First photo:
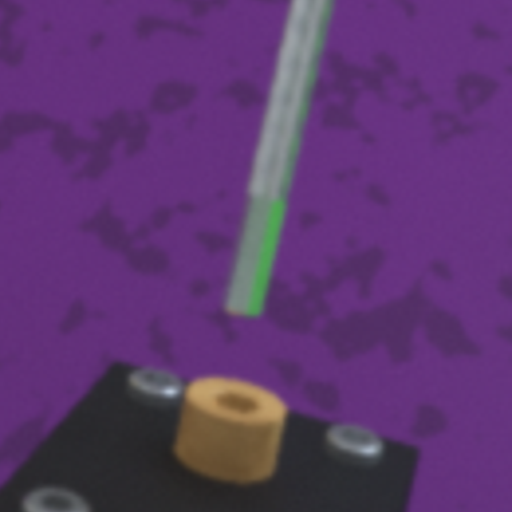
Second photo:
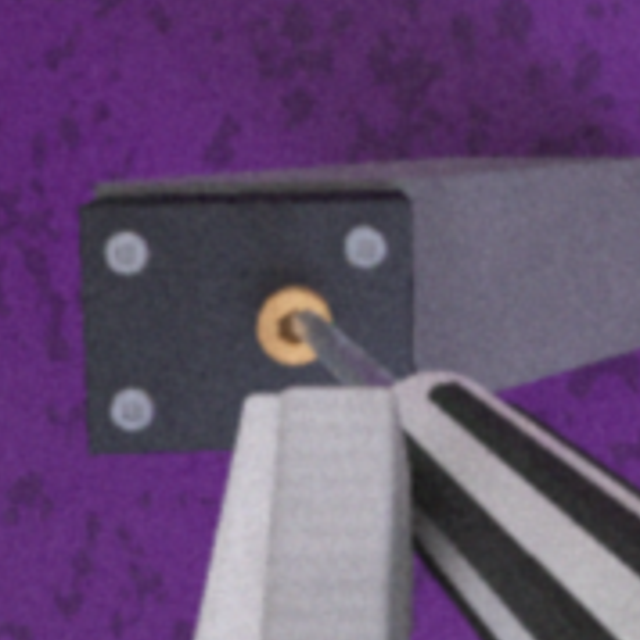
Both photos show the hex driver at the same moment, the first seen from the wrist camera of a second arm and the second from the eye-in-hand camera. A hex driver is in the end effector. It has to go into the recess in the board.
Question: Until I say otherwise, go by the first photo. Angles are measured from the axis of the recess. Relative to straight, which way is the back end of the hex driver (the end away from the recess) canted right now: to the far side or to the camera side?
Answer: Far side
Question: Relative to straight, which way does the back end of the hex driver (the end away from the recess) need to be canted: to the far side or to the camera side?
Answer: Camera side
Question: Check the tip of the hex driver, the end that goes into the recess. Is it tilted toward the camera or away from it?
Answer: Toward the camera
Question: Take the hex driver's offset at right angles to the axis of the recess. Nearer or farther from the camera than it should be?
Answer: farther
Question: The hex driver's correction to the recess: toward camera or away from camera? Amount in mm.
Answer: Toward camera, 1.7 mm.
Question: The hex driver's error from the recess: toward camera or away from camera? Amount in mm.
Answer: Away from camera, 1.7 mm.
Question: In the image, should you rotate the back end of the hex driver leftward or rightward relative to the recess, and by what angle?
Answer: Leftward, 2°
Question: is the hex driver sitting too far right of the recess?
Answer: no
